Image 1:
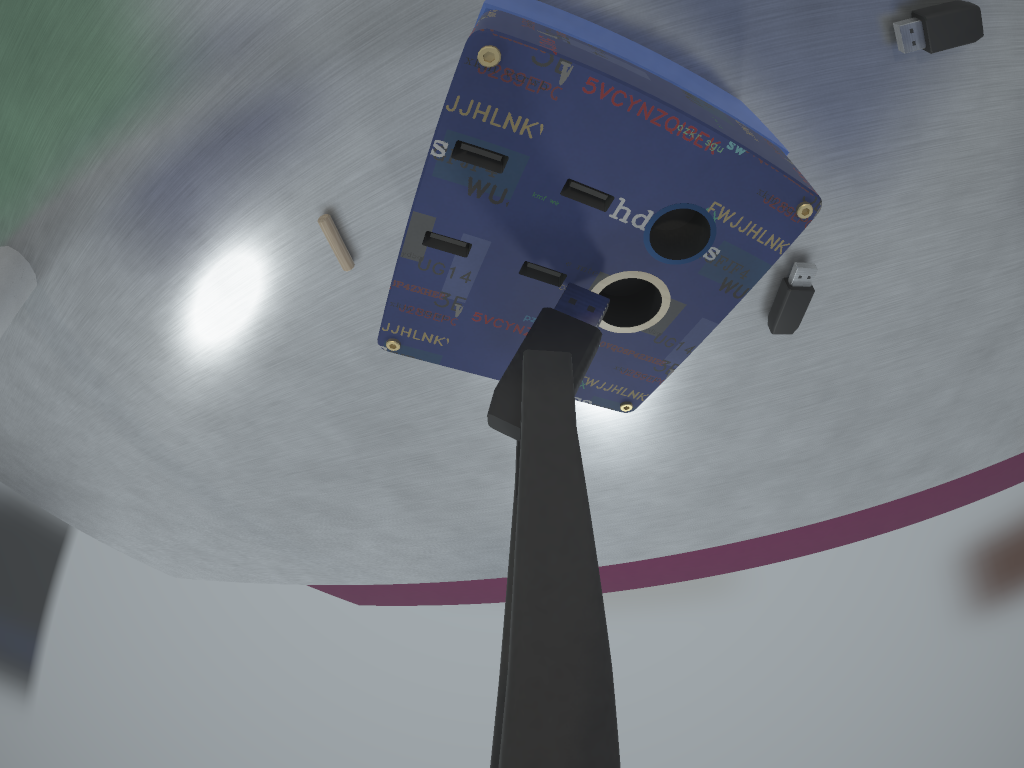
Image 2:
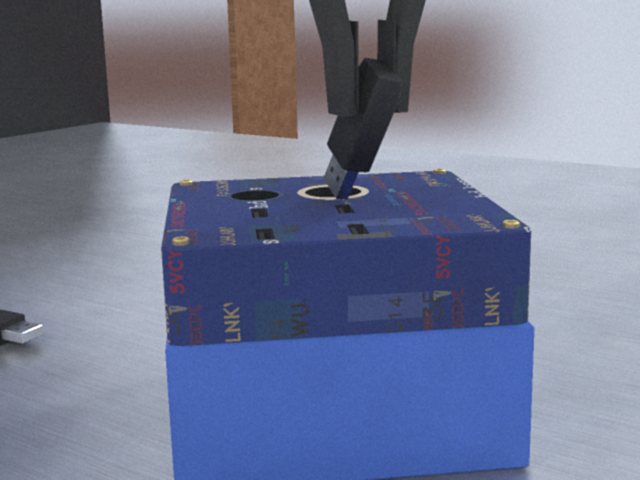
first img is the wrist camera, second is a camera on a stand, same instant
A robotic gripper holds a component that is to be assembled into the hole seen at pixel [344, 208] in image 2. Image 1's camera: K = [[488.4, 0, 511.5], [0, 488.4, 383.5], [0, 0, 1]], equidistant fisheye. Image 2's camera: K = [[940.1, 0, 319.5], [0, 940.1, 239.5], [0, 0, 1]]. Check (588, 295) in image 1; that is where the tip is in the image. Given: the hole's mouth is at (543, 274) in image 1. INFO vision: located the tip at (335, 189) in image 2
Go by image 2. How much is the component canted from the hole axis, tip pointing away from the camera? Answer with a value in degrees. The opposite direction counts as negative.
18.3
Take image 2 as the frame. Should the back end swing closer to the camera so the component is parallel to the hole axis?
No
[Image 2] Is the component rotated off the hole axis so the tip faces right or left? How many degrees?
Left, 20.2°
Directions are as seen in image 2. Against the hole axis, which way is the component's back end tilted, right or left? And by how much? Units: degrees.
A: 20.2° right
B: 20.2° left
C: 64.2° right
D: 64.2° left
A
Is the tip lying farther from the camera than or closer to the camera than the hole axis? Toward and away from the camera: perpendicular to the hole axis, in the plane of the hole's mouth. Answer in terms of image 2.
Farther
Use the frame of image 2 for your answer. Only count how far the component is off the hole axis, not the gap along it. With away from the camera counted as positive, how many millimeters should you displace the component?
-12.7 mm
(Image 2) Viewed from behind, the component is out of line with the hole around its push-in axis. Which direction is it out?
Counterclockwise
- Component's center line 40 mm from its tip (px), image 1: (522, 417)
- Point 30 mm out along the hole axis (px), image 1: (543, 358)
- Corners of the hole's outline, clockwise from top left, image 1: (524, 260), (567, 274), (560, 287), (518, 273)
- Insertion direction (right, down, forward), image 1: [0.04, -0.79, 0.61]
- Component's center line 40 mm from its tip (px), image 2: (378, 82)
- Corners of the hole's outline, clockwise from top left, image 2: (334, 205), (349, 204), (355, 212), (339, 213)
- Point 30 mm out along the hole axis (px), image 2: (342, 113)
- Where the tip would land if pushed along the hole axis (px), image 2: (335, 200)
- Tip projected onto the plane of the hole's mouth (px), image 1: (587, 285)
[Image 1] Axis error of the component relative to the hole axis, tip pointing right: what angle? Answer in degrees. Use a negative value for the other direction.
26.2
